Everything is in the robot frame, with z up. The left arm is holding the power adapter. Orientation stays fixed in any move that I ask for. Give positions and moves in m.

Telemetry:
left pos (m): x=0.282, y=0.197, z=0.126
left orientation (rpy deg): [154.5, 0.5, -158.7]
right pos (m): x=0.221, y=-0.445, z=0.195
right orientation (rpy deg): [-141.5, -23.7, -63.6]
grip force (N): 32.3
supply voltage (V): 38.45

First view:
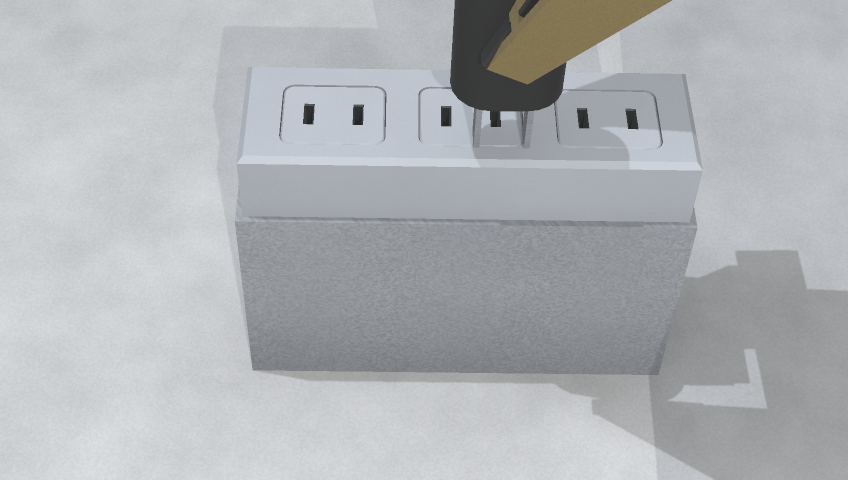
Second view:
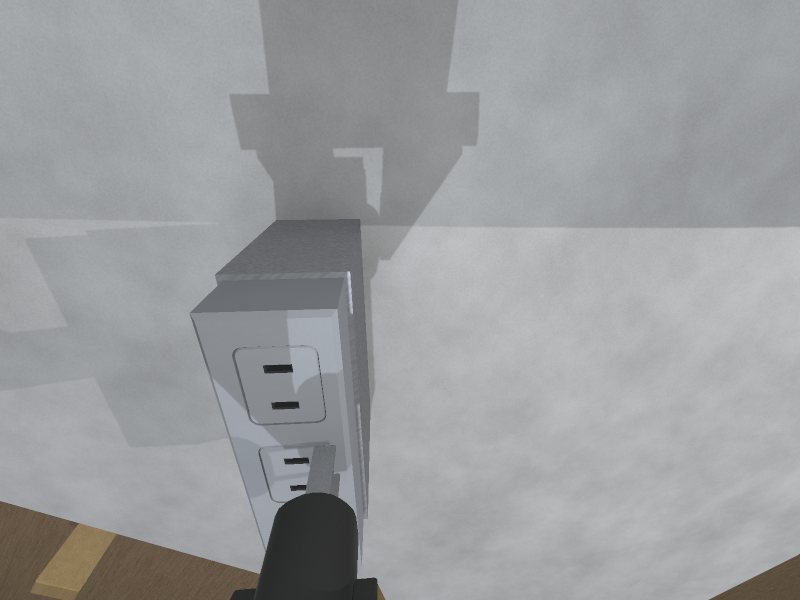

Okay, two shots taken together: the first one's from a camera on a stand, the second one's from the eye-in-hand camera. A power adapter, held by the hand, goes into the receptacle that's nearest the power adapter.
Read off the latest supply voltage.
38.45 V
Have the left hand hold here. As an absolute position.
x=0.282, y=0.197, z=0.126
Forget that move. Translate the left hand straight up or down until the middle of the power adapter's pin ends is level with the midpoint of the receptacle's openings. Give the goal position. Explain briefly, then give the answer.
Now at x=0.282, y=0.197, z=0.126
Move by x=0.000, y=0.000, z=-0.001
x: 0.282 + 0.000 = 0.282
y: 0.197 + 0.000 = 0.197
z: 0.126 - 0.001 = 0.125
Final answer: x=0.282, y=0.197, z=0.125
